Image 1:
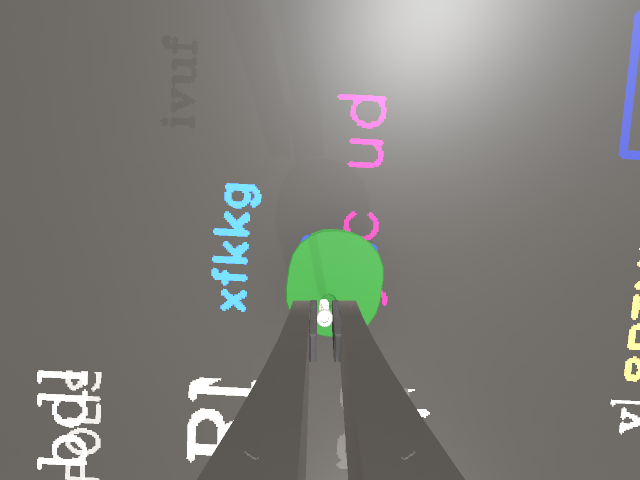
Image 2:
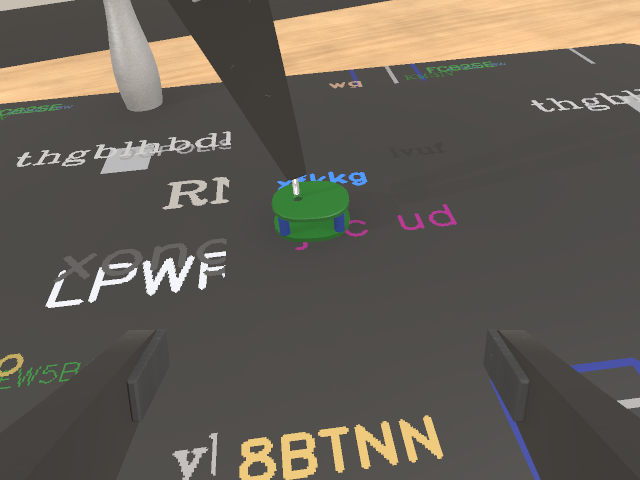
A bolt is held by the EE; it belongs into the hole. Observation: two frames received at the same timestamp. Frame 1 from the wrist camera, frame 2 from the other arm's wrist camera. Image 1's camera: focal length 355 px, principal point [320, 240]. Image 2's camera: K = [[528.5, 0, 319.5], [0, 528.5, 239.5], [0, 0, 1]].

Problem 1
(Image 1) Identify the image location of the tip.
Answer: [323, 302]

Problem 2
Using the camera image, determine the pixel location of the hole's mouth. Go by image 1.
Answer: [328, 301]

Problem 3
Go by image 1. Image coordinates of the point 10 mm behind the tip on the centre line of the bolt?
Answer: [324, 311]

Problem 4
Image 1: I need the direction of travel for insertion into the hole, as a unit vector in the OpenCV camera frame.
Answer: [0.00, -0.07, 1.00]

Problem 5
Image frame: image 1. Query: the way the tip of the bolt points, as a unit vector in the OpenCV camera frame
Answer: [0.00, -0.07, 1.00]

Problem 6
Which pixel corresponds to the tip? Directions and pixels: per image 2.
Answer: [296, 193]

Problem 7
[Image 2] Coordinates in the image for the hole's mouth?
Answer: [297, 198]

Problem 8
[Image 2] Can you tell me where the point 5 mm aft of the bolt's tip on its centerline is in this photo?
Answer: [295, 184]

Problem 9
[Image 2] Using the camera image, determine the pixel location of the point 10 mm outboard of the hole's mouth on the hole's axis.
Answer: [295, 179]

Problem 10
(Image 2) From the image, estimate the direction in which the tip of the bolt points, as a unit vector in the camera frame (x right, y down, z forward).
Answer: [0.06, 0.79, 0.61]

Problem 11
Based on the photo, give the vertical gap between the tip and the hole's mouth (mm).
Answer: 1.6

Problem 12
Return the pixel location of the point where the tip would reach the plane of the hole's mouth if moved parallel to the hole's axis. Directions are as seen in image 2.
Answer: [296, 196]

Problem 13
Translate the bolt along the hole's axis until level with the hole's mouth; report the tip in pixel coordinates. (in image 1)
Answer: [323, 301]

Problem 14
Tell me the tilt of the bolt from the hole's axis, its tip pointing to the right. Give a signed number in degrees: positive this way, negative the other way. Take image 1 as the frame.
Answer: 0

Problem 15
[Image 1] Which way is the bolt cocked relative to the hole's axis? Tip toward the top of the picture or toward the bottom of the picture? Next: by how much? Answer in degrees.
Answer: 0°
